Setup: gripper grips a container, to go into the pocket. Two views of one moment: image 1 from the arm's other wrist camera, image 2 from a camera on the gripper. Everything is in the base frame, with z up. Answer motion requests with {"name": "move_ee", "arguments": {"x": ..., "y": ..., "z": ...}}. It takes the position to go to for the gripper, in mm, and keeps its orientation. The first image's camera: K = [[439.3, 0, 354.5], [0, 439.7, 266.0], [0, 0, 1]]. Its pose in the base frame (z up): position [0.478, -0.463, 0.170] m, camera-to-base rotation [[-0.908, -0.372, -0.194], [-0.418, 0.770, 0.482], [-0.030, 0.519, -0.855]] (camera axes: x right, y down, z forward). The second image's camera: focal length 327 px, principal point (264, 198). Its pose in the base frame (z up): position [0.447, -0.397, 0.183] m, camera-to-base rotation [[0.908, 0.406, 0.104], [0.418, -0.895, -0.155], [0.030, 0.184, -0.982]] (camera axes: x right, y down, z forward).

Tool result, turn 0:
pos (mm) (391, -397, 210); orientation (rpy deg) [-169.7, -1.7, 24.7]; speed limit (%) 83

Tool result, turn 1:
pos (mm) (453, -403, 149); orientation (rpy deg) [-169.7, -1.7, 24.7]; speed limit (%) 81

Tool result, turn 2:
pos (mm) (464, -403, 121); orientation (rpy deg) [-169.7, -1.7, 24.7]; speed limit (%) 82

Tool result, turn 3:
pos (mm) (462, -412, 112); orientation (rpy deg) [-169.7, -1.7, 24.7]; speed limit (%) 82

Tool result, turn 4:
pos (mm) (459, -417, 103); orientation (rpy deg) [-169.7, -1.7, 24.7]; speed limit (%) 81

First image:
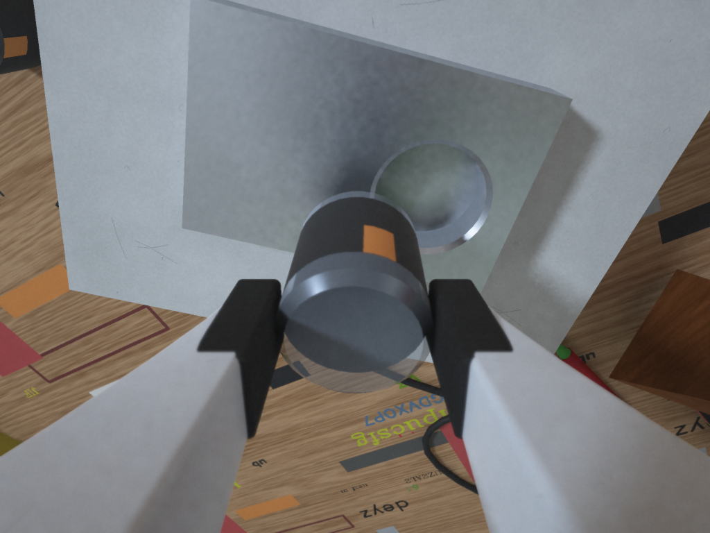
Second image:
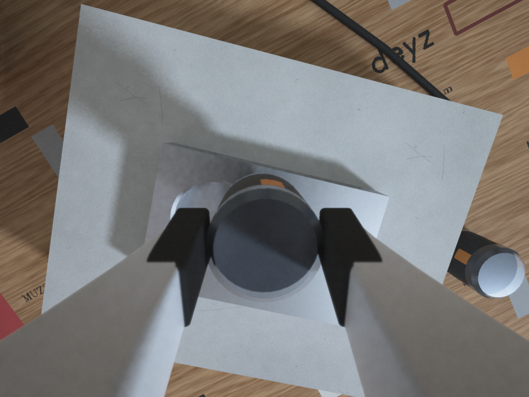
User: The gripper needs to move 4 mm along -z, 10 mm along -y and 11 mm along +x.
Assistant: {"name": "move_ee", "arguments": {"x": 470, "y": -427, "z": 99}}

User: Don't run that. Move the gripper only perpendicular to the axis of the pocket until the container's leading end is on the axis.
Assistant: {"name": "move_ee", "arguments": {"x": 445, "y": -429, "z": 103}}

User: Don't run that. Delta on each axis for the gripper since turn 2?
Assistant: (-5, -14, -18)
